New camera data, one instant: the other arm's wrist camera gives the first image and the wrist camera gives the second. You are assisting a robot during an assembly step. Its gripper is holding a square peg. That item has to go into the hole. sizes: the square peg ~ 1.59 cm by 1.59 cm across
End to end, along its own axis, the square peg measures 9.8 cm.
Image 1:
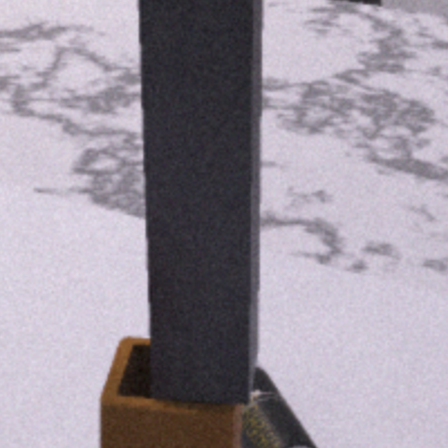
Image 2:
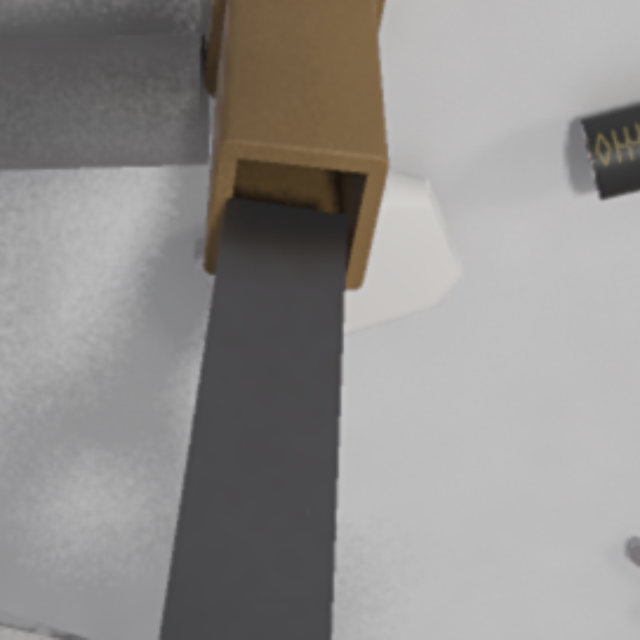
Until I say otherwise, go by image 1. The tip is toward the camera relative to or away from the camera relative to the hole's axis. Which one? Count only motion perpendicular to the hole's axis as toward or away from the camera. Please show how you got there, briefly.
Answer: Image 1: tip at [206, 375], hole at [175, 373]
Image 2: tip at [279, 255], hole at [293, 219]
Let g be the gap along the axis, d the offset away from image 1's camera, and s the offset to the right in image 1
s ≈ 5.2 mm
In image 1 it looks -0.2 mm out along the axis: 0.85 g + 0.53 d - 0.01 s = -0.2
In image 2 it looks -1.9 mm across the axis (right is positive): 1.0 d - 0.03 s = -1.9
Solving: g = 0.9 mm, d = -1.7 mm
Answer: toward

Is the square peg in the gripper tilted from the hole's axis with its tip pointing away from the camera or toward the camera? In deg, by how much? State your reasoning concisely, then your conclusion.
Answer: If it were straight, the square peg would be seen about 58° from end-on
It's seen about 55° from end-on
Its rear end leans 58 - 55 = 3° toward the camera, so its tip points away from the camera
Answer: away, 3 deg

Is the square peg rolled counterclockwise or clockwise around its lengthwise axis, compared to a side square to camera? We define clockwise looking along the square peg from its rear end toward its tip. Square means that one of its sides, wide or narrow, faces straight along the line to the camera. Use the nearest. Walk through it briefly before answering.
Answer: Across its tip, its midline runs from [158, 372] to [254, 378]
Square to the camera, that would run from [158, 376] to [254, 374]
So it's rolled about 7° clockwise
Answer: clockwise

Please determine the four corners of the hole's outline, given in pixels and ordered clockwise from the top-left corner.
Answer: [133, 343], [230, 352], [219, 405], [116, 395]

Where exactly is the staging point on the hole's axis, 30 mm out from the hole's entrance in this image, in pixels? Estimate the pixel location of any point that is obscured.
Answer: [180, 211]

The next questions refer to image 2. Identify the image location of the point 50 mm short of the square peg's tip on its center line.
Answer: [253, 513]

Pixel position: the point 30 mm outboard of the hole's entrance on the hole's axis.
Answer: [293, 368]

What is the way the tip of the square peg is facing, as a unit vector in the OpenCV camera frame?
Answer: [0.09, -0.62, 0.78]

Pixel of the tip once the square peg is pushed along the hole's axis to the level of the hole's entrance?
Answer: [279, 251]

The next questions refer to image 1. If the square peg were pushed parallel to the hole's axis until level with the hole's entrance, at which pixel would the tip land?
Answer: [206, 379]

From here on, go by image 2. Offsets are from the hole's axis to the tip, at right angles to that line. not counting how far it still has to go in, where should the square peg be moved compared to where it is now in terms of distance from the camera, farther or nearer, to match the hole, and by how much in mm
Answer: nearer, 5.2 mm

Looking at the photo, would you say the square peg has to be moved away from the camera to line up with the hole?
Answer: No
